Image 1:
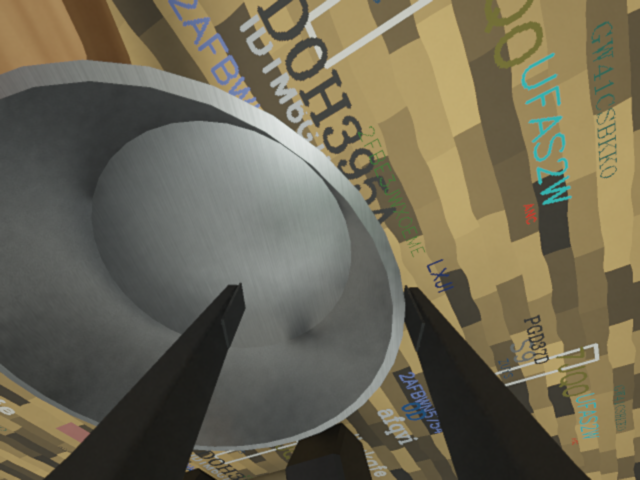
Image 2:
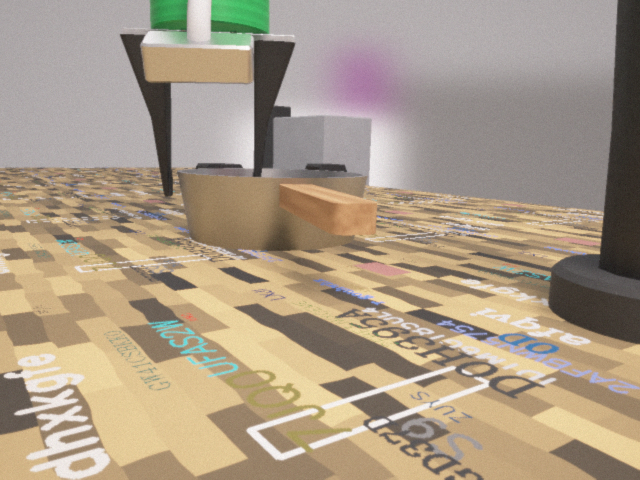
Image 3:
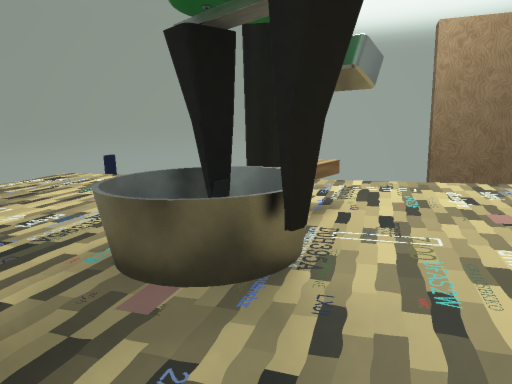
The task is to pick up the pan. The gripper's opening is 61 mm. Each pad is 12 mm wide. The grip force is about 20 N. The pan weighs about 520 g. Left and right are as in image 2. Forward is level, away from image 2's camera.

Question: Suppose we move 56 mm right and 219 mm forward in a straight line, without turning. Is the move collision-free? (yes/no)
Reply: no
